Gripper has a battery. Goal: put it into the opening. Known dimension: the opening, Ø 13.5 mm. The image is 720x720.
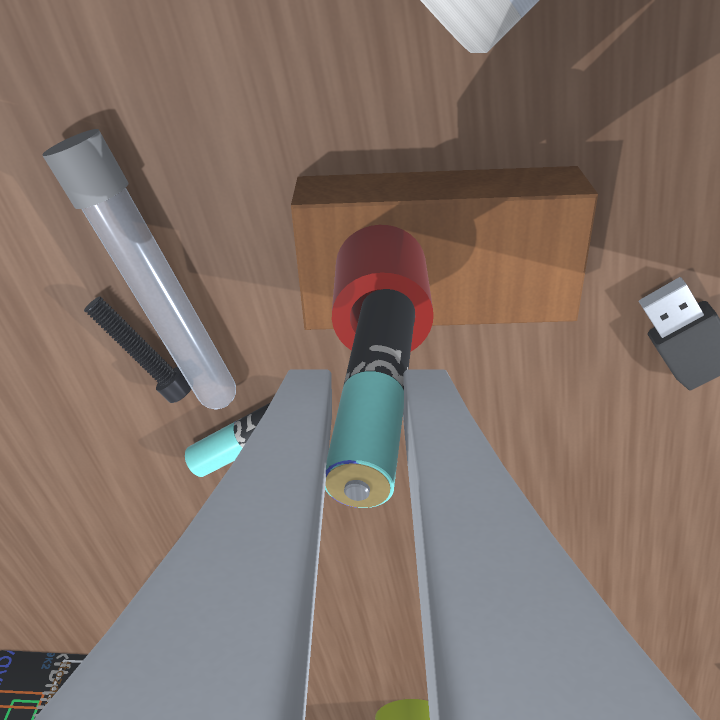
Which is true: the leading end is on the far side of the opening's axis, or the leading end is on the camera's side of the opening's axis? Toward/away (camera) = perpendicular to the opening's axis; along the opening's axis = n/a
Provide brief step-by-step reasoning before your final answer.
Leading end at x=388, y=310, opening at x=382, y=317
Gap along the axis ≈ 5.8 mm
Pushed straight in, it lands at x=387, y=295
Its miss has a component of 22.0 px towards the camera
Scale that way ≈ 4.24 px/mm
Offset = 22.0 / 4.24 = 5.2 mm
Answer: camera's side

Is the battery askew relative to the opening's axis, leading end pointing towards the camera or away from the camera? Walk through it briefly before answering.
If it were straight, the battery would be seen about 31° from end-on
It's seen about 36° from end-on
Its tail end leans 36 - 31 = 5° away from the camera, so its leading end points towards the camera
Answer: towards

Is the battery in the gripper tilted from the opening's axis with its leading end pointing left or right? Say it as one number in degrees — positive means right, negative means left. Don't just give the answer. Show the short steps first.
Leading end at x=388, y=310
30 mm back along its center line: x=369, y=418
If it were straight, that would be at x=393, y=409
The difference has a component of 24.1 px left
At about 6.3 px/mm, that's 24.1 / 6.3 = 3.8 mm
Its tail end leans asin(3.8 / 30) = 7° that way, so its leading end points right
Answer: 7

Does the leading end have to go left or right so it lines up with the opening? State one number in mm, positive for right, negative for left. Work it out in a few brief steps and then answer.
Leading end at x=388, y=310, opening at x=382, y=317
Gap along the axis ≈ 5.8 mm
Pushed straight in, it lands at x=387, y=295
Its miss has a component of 6.0 px right
Scale that way ≈ 4.93 px/mm
Offset = 6.0 / 4.93 = 1.2 mm
Answer: -1.2
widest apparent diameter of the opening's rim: 65 px
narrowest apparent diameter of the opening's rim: 55 px
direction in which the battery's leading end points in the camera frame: [0.12, -0.63, 0.76]
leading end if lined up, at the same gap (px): x=383, y=333
